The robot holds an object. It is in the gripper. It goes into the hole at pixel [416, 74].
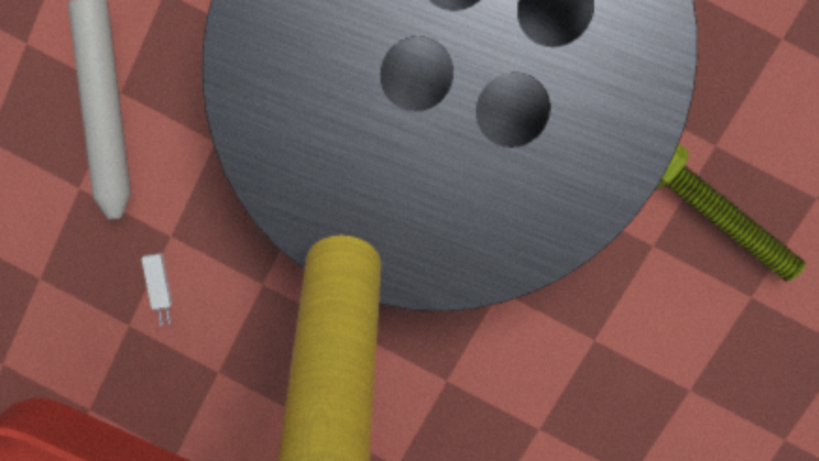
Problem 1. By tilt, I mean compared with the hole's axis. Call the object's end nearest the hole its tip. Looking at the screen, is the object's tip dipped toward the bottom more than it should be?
No
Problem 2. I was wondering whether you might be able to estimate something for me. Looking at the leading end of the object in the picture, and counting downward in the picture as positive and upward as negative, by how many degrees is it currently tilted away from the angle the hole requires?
-34°
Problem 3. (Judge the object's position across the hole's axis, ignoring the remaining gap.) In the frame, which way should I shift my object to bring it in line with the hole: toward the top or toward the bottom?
top
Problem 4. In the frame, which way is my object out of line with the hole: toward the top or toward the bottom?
bottom
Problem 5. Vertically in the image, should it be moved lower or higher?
Higher
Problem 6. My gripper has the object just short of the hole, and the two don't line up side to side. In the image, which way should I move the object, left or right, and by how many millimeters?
Right, 15.7 mm
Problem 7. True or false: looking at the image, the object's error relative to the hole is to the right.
False
